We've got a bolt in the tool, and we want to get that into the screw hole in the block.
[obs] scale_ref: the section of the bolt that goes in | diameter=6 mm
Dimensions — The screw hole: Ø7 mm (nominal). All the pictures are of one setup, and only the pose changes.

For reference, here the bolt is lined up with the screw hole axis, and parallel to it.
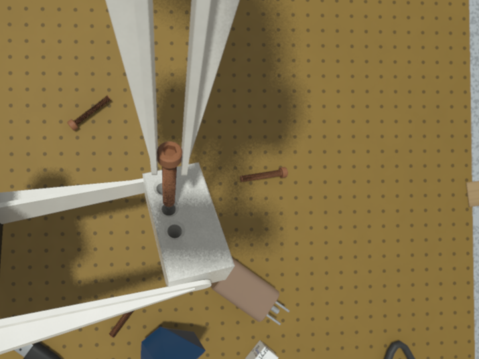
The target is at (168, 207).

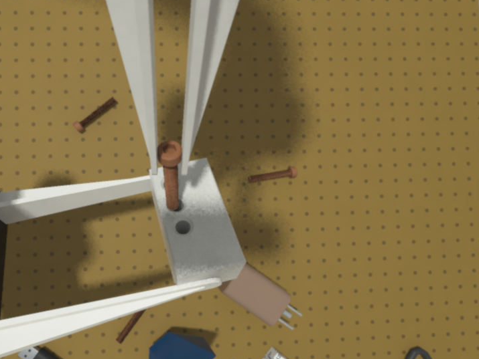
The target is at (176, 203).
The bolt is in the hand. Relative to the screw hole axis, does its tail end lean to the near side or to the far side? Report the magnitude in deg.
1.9° to the far side

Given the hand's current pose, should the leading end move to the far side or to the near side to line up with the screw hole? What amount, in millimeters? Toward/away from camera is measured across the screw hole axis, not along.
1.6 mm to the far side
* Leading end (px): (172, 204)

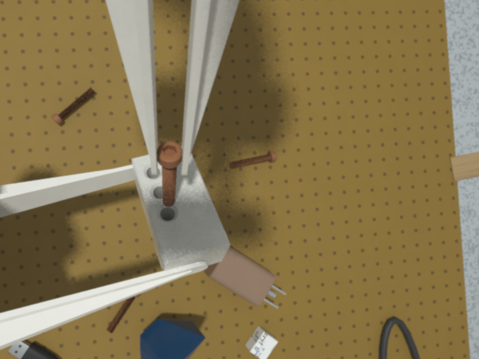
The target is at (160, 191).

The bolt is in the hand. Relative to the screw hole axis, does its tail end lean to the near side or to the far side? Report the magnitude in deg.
0.0°

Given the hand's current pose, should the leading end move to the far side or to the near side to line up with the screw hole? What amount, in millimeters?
5.8 mm to the far side
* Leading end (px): (168, 201)

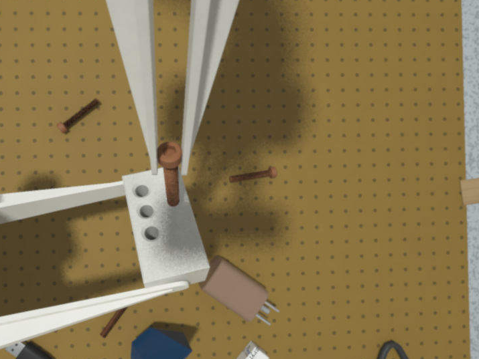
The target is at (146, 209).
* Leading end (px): (173, 201)

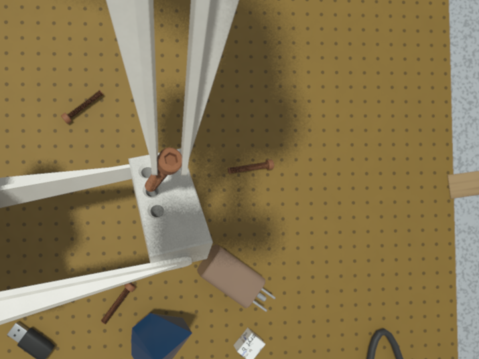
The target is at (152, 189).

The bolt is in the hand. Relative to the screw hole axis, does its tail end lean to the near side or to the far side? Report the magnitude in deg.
17.3° to the near side

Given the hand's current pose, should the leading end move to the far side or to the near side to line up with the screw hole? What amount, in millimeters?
5.1 mm to the far side
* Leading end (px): (150, 186)

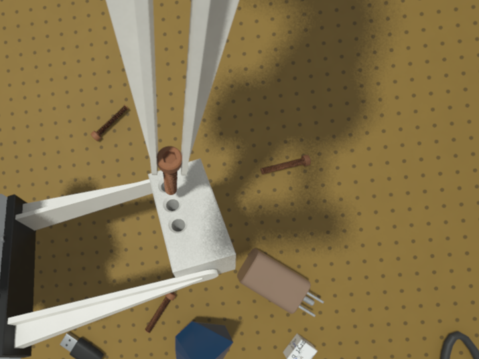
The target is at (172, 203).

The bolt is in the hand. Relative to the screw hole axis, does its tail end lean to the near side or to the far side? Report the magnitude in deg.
14.9° to the near side

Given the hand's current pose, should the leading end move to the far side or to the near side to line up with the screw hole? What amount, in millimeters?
0.6 mm to the far side
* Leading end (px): (171, 189)

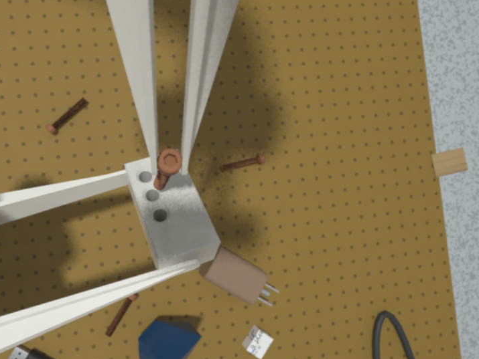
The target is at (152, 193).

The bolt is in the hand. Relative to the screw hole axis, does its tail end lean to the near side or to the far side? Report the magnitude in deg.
19.3° to the near side

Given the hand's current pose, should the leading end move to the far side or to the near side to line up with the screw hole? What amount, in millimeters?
0.1 mm to the near side
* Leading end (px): (159, 184)

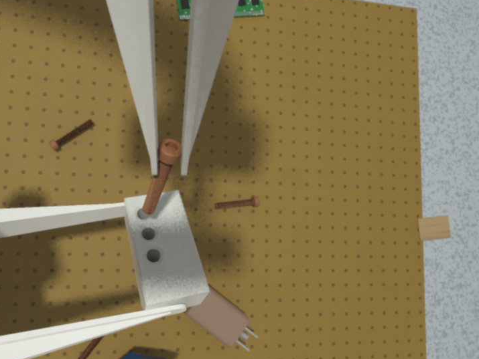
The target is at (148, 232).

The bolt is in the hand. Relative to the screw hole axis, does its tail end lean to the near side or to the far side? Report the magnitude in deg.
7.3° to the far side

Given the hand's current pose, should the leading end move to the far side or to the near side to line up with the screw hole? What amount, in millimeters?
1.9 mm to the near side
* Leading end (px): (148, 210)
